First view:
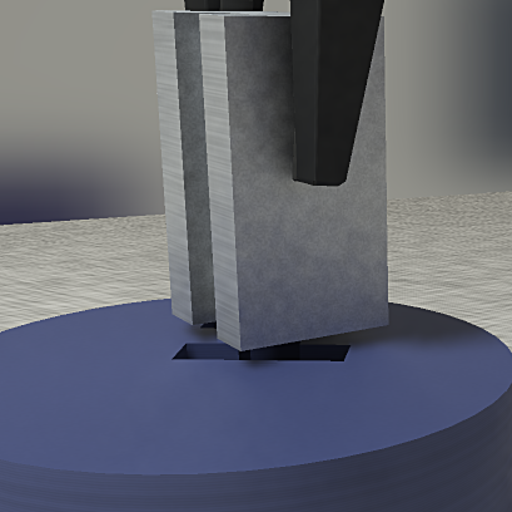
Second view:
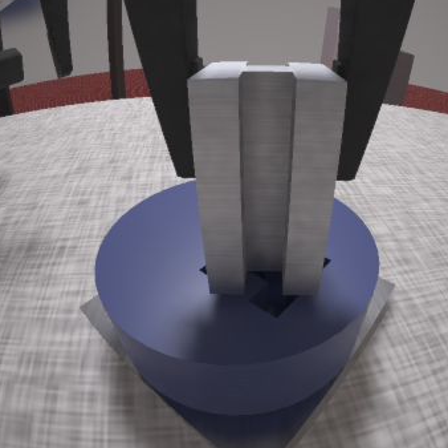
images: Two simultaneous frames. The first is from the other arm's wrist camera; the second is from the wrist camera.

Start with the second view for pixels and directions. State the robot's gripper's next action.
Roll the held item 37.2° clockwise, as seen from its tail end. Shift the held item 1 mm right and 1 mm away from the camera. Then slide it straight in.
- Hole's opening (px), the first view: (273, 336)
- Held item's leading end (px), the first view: (279, 319)
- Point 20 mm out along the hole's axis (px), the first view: (269, 223)
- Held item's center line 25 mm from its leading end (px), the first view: (273, 176)
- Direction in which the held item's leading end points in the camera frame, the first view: [-0.02, 0.96, 0.28]
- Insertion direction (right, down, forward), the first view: [-0.02, 0.96, 0.28]
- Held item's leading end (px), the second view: (264, 259)
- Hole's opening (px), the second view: (266, 265)
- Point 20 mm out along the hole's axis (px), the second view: (267, 206)
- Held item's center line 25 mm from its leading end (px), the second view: (265, 180)
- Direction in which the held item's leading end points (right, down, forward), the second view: [-0.01, 0.81, 0.58]
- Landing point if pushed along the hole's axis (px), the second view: (264, 267)
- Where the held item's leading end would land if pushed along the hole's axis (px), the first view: (280, 336)
